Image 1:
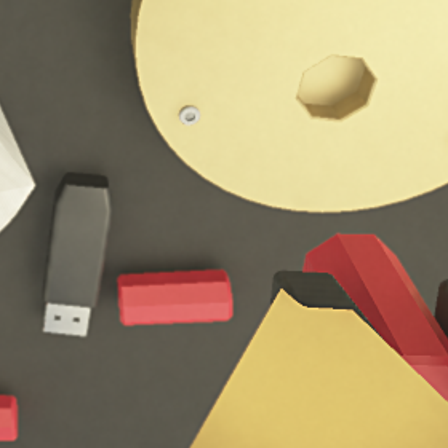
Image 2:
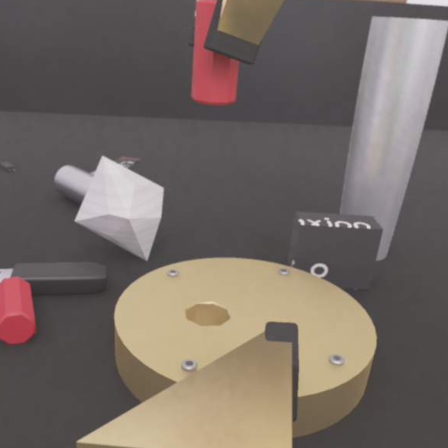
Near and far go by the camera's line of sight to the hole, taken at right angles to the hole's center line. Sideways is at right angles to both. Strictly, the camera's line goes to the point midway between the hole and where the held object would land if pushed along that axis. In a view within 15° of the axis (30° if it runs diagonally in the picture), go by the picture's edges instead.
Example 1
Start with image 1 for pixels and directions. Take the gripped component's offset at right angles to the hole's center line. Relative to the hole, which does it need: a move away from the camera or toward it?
away
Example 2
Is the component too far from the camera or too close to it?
Too close to the camera, by 10.5 mm.
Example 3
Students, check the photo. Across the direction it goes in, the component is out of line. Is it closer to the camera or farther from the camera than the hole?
Closer
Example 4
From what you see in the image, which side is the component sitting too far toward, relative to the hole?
The left
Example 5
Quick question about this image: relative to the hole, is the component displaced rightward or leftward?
It's displaced leftward.
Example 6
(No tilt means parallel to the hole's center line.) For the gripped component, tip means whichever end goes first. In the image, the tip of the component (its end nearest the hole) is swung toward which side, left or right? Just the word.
left
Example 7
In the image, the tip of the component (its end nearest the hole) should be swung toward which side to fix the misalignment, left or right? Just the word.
right
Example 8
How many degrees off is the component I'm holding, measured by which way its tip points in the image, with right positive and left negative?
-1.5°
